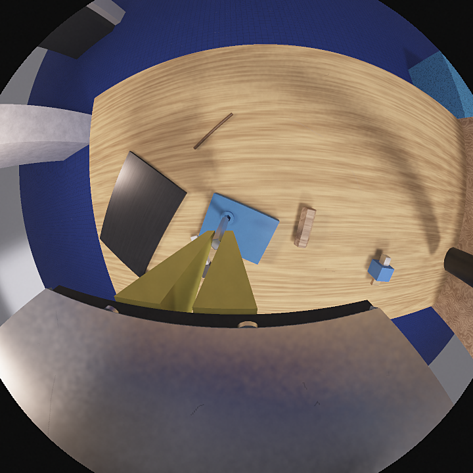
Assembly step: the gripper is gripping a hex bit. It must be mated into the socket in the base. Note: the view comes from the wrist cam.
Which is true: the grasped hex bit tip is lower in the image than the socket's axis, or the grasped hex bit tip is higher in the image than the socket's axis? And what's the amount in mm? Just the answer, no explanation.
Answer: 1.7 mm higher

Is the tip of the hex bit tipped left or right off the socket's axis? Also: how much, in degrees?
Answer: 7.7 deg left

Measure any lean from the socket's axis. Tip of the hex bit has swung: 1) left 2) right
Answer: 1

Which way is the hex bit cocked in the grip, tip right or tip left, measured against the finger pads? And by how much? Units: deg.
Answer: 0.0 deg

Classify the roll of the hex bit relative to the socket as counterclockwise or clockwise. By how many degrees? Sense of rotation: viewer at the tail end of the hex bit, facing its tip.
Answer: Can't tell exactly from this view: somewhere between 10.0 deg clockwise and 24.0 deg counterclockwise. A closer look or another angle would help.

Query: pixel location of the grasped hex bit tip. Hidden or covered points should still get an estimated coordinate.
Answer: (225, 220)

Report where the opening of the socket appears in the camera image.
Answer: (227, 218)

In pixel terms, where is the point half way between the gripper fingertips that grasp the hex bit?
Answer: (220, 232)

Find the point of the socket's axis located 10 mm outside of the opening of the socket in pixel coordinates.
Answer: (225, 220)

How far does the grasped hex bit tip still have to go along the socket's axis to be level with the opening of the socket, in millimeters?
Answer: Unclear from this far: about 0 to 23 mm. A closer look would help.

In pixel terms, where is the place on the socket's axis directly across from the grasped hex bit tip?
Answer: (224, 221)

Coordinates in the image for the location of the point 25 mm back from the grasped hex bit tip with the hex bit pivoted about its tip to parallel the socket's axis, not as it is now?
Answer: (220, 225)
